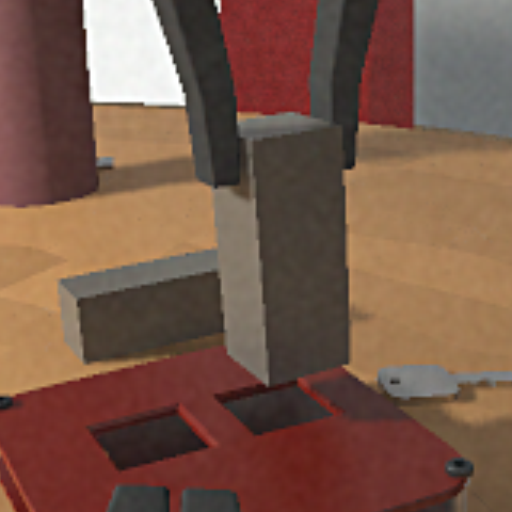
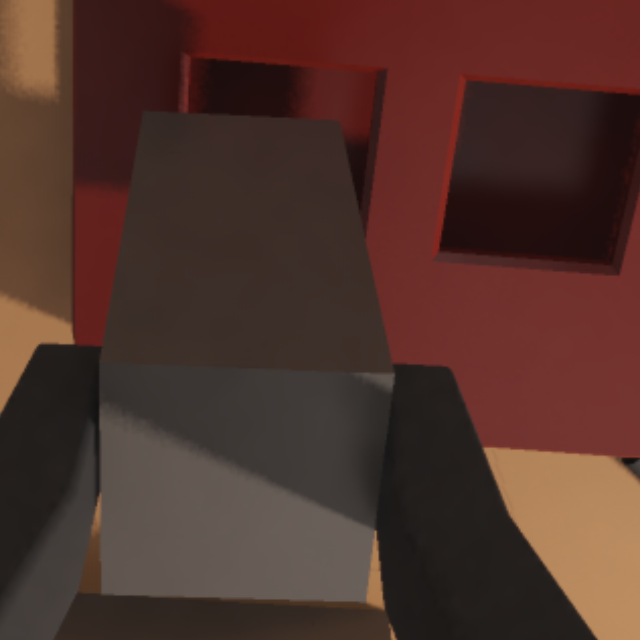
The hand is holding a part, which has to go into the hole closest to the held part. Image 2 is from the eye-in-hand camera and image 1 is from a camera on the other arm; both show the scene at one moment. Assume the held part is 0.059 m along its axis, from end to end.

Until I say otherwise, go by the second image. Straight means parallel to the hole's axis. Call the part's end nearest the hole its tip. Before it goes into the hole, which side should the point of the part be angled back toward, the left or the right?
It should be angled back toward the right.

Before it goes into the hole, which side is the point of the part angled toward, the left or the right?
It's angled toward the left.

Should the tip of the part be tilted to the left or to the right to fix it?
The tip should be tilted to the right.

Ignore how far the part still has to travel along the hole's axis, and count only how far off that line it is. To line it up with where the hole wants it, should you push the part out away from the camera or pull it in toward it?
Pull in

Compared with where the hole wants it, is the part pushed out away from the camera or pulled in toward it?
Pushed out

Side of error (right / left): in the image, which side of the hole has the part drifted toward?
Left
